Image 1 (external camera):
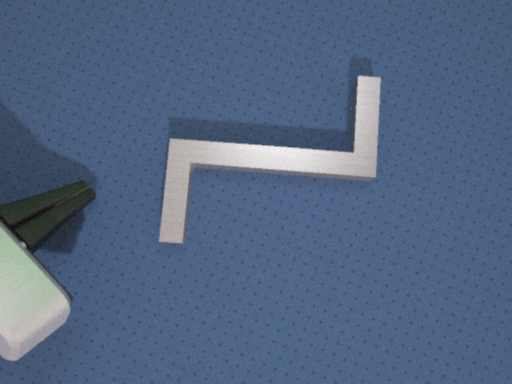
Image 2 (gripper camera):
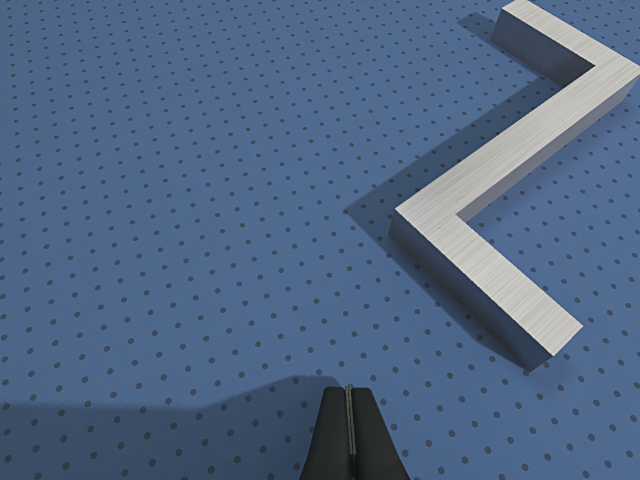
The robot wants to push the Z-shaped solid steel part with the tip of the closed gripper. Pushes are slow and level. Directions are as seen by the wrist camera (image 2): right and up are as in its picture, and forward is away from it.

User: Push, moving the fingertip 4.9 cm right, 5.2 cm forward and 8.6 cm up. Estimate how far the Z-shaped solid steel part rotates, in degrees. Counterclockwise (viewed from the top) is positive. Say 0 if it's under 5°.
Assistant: -9

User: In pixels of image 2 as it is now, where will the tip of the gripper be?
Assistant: [452, 161]

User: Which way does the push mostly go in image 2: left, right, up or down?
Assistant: up

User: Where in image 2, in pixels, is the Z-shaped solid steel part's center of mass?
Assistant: [524, 147]

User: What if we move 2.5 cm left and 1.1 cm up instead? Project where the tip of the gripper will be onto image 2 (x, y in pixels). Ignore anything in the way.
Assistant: [269, 361]

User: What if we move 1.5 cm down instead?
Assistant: [347, 441]
